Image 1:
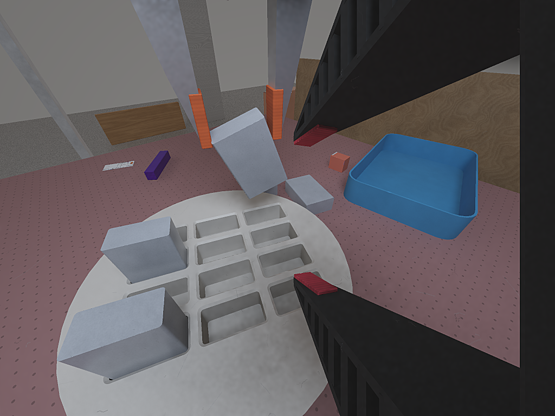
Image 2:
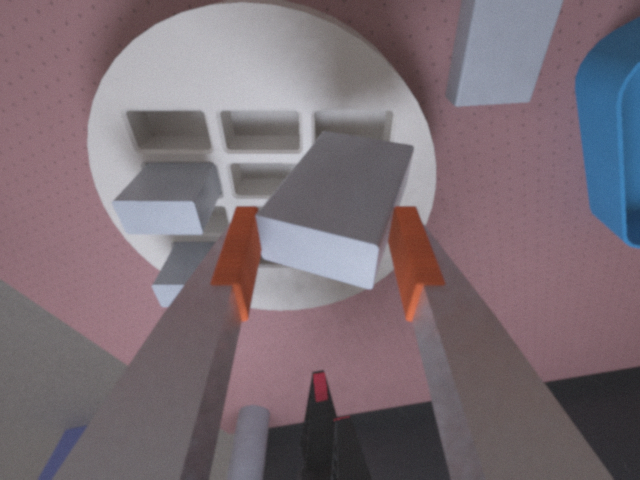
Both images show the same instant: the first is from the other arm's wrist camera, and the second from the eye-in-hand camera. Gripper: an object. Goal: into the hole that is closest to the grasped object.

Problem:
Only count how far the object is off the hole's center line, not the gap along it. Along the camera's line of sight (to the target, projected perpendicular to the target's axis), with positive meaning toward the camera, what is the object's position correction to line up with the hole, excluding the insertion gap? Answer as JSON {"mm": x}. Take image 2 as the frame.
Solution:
{"mm": -2}
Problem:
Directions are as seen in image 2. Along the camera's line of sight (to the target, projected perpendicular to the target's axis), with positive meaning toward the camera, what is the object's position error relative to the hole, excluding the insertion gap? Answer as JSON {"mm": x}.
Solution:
{"mm": 2}
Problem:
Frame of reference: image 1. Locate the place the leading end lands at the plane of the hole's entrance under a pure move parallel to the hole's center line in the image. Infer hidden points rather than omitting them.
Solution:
(266, 211)
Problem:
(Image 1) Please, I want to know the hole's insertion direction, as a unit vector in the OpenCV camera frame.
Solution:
[0.00, 0.76, 0.65]
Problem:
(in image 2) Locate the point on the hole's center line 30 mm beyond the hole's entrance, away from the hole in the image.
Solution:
(357, 153)
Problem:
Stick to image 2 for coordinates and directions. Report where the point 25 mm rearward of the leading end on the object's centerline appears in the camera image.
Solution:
(350, 186)
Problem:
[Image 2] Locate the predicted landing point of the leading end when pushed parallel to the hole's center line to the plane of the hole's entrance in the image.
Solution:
(357, 128)
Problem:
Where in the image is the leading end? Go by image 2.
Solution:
(364, 159)
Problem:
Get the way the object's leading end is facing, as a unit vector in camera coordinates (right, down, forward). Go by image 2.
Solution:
[0.36, -0.66, 0.66]
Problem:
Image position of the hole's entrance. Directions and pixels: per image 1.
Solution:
(264, 213)
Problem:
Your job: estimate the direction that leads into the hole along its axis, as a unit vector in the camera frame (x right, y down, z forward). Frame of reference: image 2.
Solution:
[0.01, -0.63, 0.77]
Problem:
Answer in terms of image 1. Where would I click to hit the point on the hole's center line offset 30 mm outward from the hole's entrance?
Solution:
(263, 193)
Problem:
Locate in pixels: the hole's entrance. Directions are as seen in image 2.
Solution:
(353, 132)
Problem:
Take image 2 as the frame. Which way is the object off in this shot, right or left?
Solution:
It's off to the right.
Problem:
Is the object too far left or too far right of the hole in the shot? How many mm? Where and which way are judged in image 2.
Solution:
Right, 3 mm
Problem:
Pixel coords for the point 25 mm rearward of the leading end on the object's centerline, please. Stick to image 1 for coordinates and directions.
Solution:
(256, 165)
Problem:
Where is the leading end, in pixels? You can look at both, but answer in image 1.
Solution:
(265, 182)
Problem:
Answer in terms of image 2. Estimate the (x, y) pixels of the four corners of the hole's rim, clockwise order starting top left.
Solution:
(314, 111), (394, 111), (389, 151), (314, 151)
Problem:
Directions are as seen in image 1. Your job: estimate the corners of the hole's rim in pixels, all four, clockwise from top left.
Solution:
(243, 211), (279, 203), (286, 215), (248, 224)
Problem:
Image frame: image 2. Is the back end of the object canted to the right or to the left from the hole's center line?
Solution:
Left
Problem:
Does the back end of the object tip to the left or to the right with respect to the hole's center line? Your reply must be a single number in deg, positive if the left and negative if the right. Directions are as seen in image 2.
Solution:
21
